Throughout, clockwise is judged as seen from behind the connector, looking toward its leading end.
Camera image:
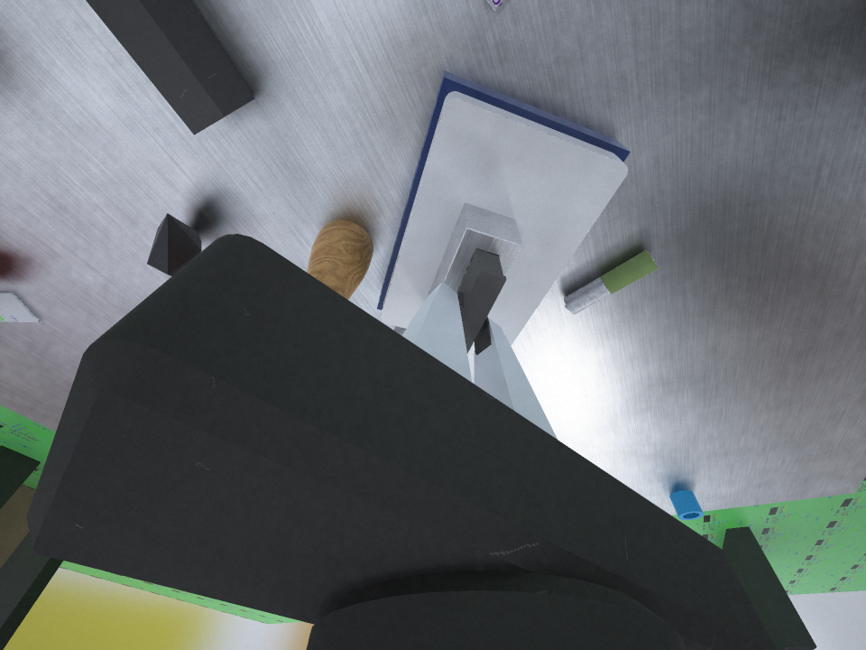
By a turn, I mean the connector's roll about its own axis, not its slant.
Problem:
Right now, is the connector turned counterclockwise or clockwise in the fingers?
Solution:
Counterclockwise
